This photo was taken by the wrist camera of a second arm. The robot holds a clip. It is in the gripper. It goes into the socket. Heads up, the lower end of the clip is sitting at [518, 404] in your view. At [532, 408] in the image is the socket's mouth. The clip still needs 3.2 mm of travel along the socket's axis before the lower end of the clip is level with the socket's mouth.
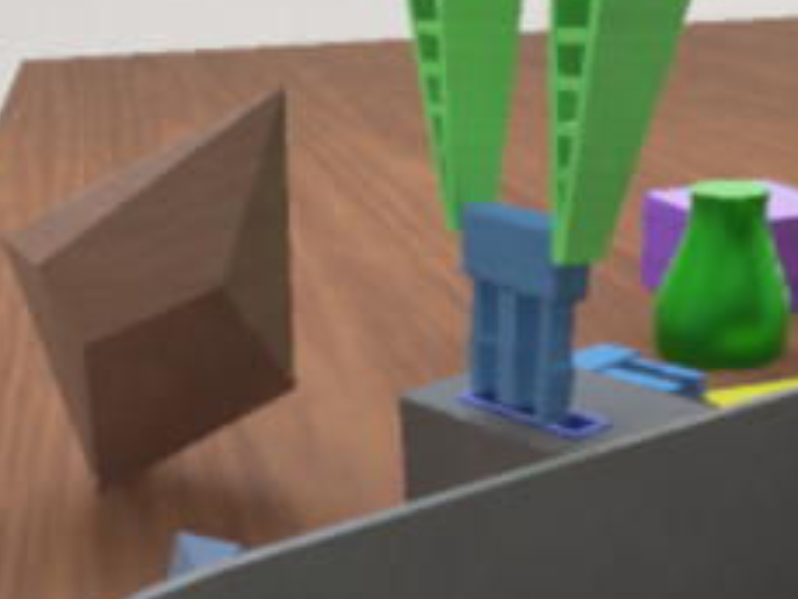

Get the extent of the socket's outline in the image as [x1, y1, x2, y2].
[466, 386, 601, 432]

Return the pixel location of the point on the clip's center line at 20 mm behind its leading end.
[520, 318]

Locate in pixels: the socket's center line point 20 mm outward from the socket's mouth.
[531, 325]

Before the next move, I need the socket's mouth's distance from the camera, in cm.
29.9 cm

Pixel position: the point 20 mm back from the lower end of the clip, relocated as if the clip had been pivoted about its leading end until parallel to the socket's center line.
[517, 319]

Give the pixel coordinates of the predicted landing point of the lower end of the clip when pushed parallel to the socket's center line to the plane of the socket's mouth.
[518, 417]

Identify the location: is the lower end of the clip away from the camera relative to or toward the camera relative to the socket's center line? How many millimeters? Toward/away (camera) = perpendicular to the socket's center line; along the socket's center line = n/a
Unclear from this view: somewhere between 13.0 mm toward and 3.0 mm toward. I'd look again from closer, or from another side.

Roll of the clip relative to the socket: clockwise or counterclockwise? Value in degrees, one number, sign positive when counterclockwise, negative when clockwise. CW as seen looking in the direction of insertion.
-11

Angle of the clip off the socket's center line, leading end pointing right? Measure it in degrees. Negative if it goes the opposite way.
-2

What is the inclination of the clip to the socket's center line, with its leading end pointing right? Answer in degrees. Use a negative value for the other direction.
-2

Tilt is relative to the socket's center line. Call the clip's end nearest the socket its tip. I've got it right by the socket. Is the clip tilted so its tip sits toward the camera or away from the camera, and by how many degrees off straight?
Tip toward the camera, 3°

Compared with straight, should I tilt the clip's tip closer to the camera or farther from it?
Farther from the camera.

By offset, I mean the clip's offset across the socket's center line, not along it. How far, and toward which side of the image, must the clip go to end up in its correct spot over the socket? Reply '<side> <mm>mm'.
right 3.3mm

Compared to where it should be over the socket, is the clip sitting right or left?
left
